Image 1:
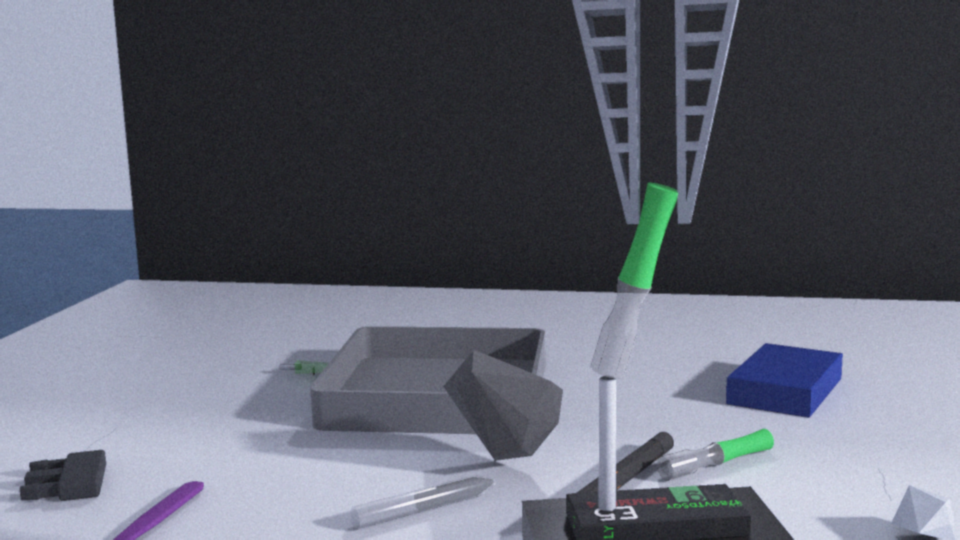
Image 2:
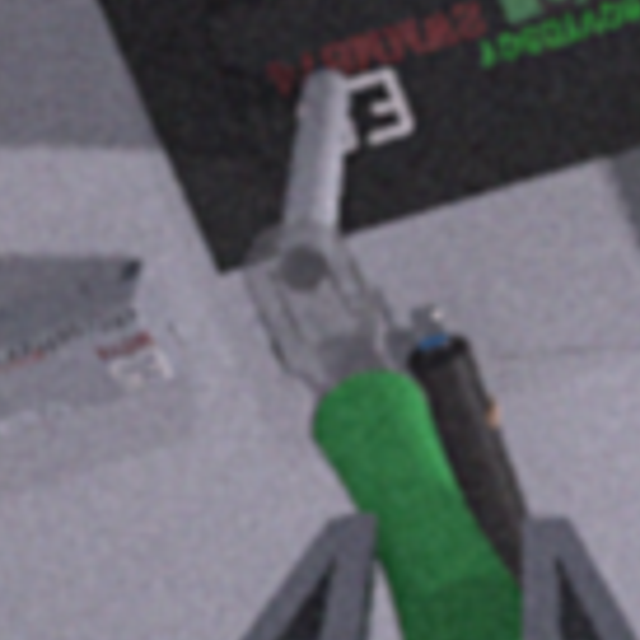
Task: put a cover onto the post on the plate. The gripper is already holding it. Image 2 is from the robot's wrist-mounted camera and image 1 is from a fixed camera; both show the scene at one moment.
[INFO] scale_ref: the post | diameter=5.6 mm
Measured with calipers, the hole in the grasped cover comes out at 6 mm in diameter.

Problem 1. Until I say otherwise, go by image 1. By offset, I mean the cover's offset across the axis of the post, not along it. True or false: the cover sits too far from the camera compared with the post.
True

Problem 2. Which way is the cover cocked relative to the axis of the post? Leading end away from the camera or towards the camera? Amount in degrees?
0 deg

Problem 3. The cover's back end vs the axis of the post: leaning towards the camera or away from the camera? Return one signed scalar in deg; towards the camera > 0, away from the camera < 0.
0

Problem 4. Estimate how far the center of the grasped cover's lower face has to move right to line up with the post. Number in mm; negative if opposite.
0.2

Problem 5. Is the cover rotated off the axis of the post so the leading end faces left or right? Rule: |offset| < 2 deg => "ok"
left

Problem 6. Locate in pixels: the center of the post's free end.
(607, 377)

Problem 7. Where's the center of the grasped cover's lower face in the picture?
(606, 371)

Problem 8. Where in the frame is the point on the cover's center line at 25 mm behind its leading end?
(628, 300)

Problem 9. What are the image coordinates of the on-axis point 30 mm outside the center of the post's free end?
(607, 288)

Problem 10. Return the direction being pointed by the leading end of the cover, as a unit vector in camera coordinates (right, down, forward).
[-0.25, 0.93, 0.25]

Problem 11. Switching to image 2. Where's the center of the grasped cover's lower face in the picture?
(297, 266)

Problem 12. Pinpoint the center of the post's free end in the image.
(302, 272)

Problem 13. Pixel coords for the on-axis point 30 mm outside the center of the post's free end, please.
(281, 434)

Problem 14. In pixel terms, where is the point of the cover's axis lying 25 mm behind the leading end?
(353, 386)

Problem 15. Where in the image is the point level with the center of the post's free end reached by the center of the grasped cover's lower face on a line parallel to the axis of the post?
(298, 258)

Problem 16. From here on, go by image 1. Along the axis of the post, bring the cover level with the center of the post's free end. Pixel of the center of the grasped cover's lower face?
(606, 376)

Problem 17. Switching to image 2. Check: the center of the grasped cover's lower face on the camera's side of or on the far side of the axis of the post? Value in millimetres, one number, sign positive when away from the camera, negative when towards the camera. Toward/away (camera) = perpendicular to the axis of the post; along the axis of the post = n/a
-1.6

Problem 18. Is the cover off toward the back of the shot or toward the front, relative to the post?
Toward the front
